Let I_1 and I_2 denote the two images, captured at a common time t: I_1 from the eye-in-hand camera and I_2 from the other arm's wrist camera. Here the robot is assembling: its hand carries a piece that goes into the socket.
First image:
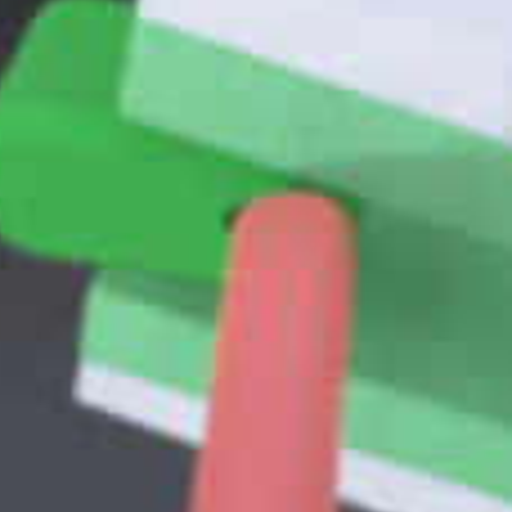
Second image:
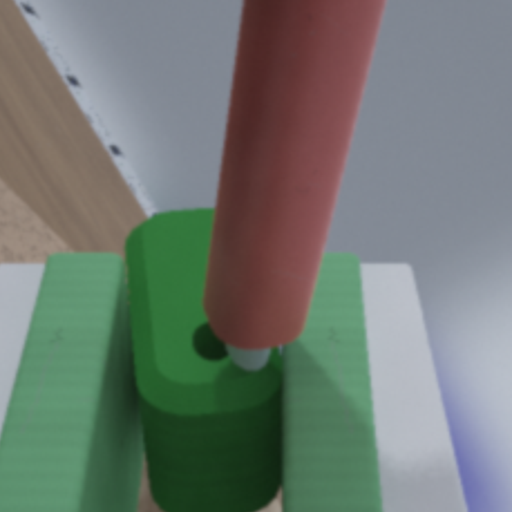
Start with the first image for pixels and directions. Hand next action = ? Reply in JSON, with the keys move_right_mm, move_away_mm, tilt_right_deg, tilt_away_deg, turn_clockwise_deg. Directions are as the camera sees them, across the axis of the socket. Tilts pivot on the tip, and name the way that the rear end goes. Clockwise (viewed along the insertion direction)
{"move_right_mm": -2.3, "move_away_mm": 3.1, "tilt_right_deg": -6, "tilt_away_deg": 8, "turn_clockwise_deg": 13}
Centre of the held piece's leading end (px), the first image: (296, 214)
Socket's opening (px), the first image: (256, 226)
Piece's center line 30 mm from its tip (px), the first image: (270, 460)
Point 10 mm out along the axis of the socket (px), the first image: (227, 311)
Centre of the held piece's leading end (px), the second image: (246, 349)
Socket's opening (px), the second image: (213, 341)
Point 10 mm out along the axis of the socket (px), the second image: (208, 246)
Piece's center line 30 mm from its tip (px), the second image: (307, 31)
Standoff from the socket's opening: 1.5 mm
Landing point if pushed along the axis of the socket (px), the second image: (246, 362)
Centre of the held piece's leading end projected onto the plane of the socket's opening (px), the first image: (300, 202)

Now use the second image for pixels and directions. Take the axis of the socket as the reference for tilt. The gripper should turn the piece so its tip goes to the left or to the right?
So the tip goes to the right.

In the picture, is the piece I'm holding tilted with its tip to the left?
Yes

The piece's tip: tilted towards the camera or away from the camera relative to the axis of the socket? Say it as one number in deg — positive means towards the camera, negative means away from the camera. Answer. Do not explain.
-7
